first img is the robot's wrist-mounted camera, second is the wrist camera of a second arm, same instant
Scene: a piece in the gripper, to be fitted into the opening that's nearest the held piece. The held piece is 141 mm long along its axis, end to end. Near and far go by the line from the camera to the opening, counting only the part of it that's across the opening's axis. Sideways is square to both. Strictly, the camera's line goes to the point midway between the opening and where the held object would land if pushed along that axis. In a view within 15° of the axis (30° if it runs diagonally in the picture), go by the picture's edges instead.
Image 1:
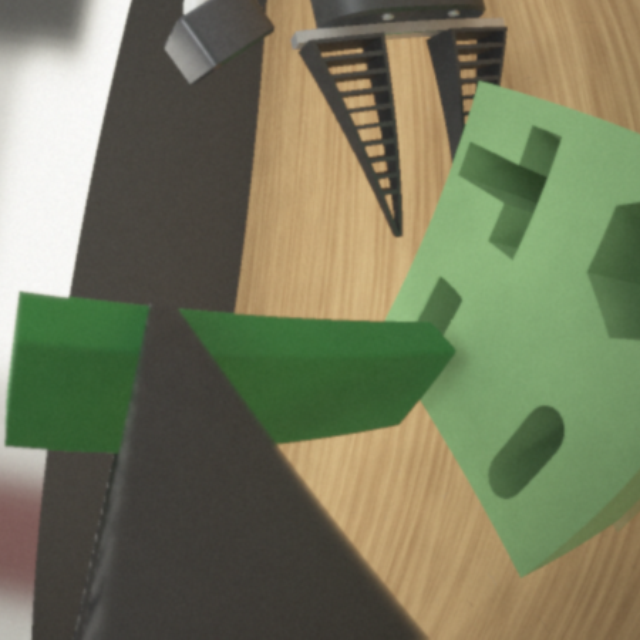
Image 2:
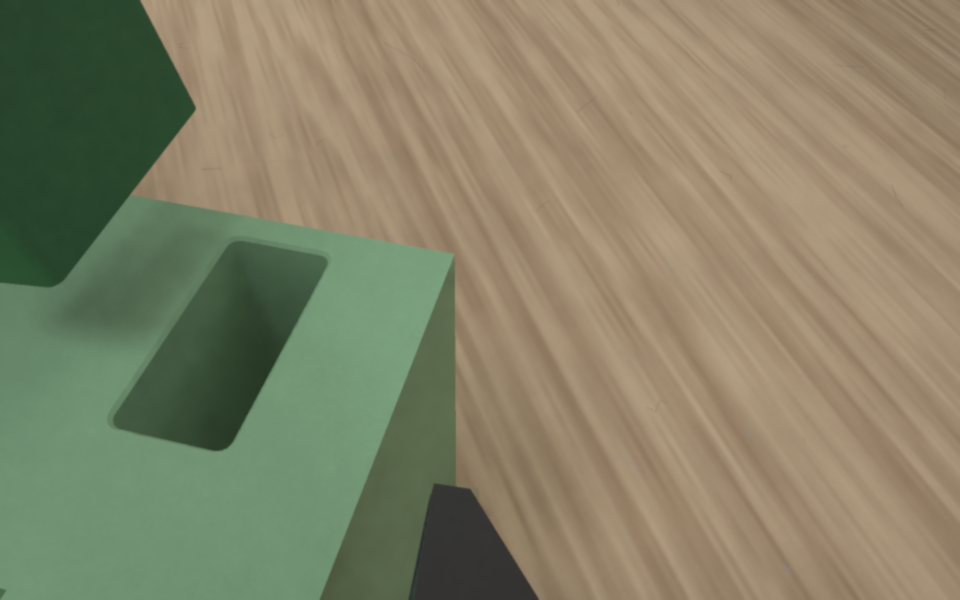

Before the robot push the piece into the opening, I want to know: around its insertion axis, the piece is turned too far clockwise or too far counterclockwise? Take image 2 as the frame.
Too far clockwise
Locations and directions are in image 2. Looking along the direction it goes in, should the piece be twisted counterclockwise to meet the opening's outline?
Yes.
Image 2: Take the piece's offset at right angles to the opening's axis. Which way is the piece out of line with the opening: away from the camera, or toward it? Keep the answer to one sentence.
It is out of line away from the camera.
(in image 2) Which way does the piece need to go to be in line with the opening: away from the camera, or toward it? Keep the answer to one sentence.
It needs to go toward the camera.
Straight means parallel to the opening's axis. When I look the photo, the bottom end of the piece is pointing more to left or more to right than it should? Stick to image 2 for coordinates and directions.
right
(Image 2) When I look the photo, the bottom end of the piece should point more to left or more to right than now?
left
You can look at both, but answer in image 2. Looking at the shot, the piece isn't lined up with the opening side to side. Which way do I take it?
Right
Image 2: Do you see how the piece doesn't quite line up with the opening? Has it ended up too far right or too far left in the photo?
It's ended up too far left.
